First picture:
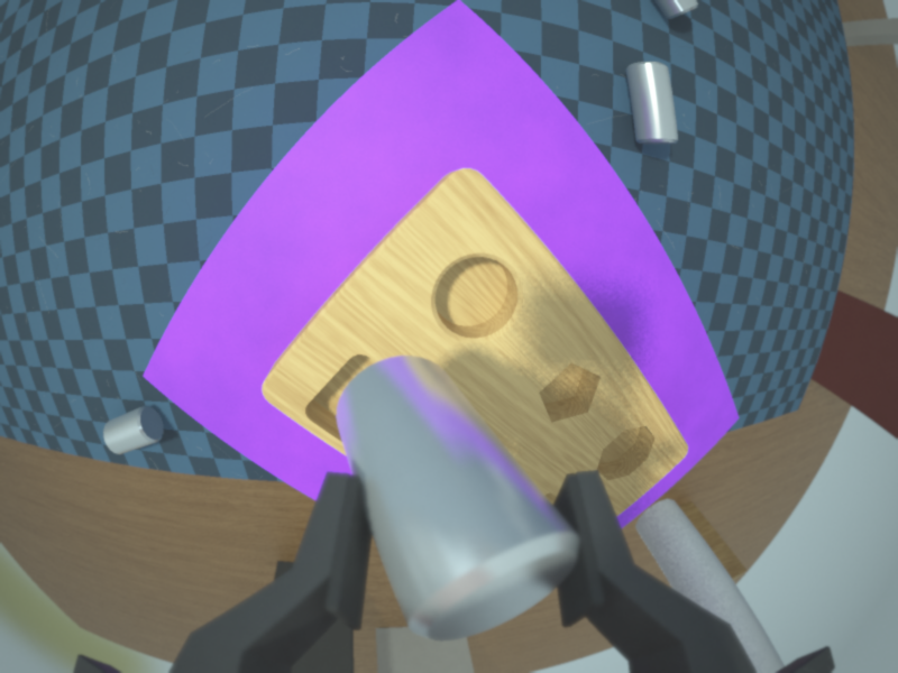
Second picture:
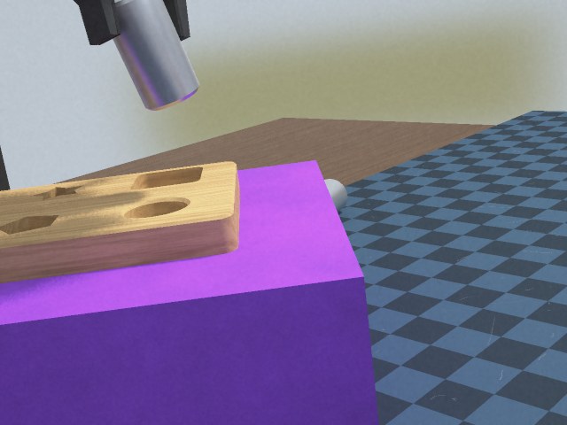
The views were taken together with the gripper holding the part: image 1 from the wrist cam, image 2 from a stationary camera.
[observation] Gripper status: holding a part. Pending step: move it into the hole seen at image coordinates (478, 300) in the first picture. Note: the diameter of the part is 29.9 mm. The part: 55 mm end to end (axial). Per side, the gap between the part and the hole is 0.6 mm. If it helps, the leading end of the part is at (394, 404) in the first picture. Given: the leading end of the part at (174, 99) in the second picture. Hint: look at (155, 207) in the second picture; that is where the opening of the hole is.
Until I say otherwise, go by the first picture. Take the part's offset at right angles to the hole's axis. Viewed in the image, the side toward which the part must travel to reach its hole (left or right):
Right
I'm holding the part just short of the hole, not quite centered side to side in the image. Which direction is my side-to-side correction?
Rightward.
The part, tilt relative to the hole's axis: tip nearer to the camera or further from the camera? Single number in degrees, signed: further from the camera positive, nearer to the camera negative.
-10
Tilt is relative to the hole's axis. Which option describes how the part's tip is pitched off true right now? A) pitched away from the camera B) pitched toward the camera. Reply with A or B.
B
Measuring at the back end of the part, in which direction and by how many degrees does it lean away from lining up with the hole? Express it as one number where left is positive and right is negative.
-13°
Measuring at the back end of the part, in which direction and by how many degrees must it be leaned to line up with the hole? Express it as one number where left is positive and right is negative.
+13°
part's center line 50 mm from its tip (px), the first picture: (491, 579)
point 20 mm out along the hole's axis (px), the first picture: (493, 318)
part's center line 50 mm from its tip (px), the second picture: (131, 5)
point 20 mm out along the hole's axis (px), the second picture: (148, 167)
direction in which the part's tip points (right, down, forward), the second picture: [0.36, 0.85, 0.39]
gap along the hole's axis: 46.8 mm
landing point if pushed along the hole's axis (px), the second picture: (188, 188)
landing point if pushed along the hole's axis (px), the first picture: (391, 334)
